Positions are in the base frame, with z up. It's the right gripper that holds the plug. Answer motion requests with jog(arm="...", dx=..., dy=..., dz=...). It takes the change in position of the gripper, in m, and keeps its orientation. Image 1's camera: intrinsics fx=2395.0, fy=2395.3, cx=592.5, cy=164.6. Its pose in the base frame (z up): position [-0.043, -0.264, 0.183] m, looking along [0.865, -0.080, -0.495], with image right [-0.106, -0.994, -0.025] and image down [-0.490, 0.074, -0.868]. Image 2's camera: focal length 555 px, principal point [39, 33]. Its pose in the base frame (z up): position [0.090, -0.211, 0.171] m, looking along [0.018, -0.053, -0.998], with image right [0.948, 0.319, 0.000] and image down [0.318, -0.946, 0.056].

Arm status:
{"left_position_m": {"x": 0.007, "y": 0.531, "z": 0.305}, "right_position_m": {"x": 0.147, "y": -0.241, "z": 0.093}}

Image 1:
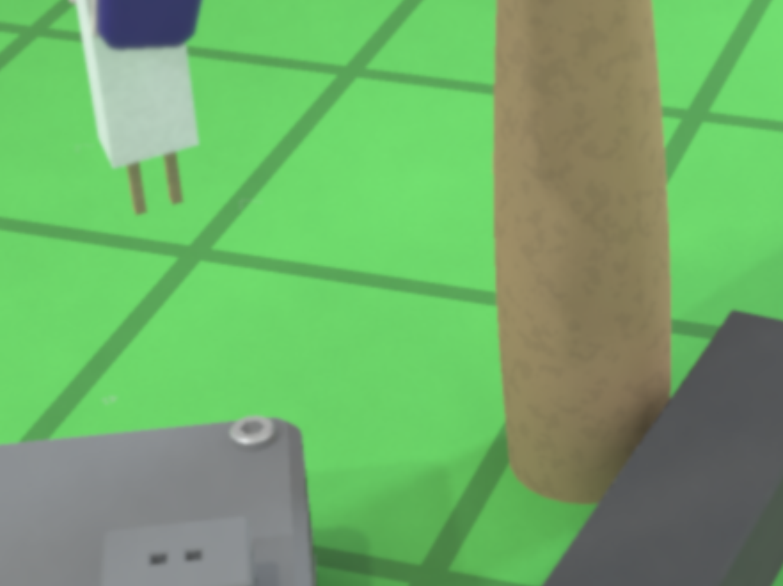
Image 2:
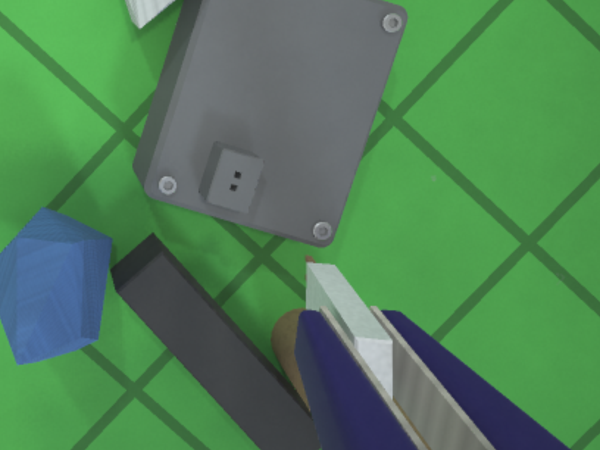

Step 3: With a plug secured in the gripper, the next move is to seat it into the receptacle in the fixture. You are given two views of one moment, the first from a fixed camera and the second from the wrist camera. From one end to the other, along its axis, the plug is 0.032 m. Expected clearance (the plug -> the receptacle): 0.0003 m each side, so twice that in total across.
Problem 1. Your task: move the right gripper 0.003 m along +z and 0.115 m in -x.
jog(arm="right", dx=-0.115, dy=0.000, dz=0.003)
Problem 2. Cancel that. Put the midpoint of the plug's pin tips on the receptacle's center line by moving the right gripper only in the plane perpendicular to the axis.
jog(arm="right", dx=0.000, dy=0.003, dz=0.000)
